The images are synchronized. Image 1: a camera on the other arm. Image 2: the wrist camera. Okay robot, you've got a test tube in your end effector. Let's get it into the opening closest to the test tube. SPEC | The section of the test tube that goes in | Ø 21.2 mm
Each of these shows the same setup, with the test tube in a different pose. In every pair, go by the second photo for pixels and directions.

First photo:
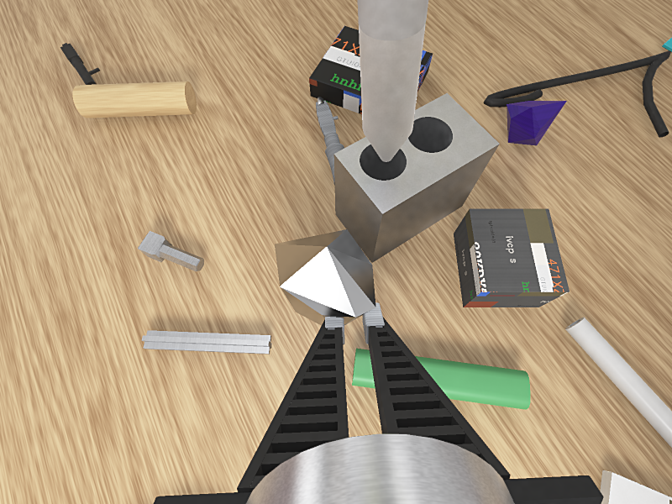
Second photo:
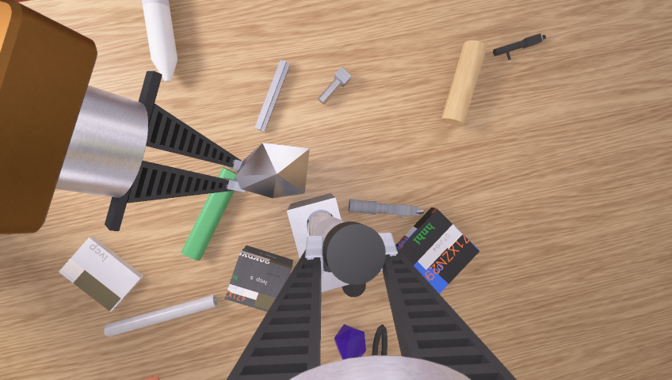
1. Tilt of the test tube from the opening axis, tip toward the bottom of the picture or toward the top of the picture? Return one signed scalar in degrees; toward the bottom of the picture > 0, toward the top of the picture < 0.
3
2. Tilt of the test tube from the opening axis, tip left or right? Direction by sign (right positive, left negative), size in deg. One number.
-6
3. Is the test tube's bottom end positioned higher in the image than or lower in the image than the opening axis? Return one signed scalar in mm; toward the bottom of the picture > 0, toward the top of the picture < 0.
0.3
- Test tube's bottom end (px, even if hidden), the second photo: [318, 225]
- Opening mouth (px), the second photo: [321, 223]

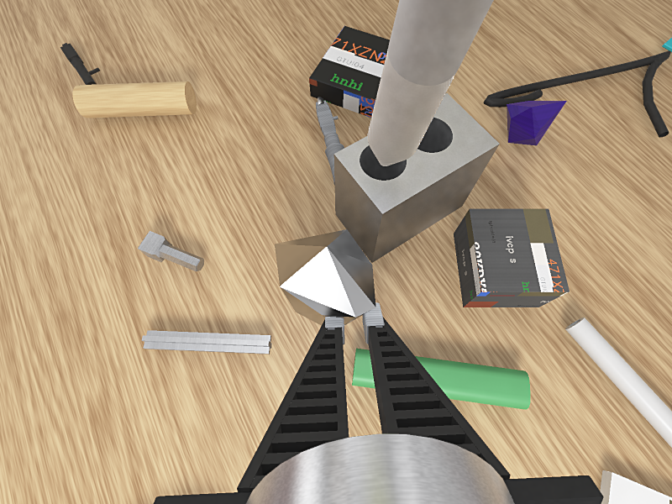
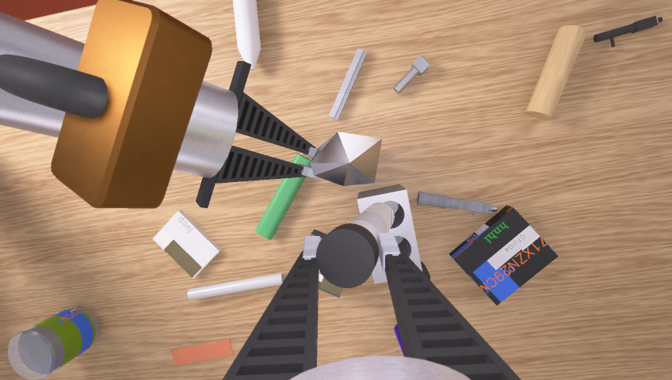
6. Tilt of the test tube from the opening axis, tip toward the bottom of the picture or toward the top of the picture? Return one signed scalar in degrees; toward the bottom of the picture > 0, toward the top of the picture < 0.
0
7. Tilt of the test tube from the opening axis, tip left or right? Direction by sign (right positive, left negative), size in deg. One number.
10
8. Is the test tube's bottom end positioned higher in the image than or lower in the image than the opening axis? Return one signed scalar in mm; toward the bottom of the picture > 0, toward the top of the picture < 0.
-2.8
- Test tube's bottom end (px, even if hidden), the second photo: [383, 212]
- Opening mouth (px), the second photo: [390, 214]
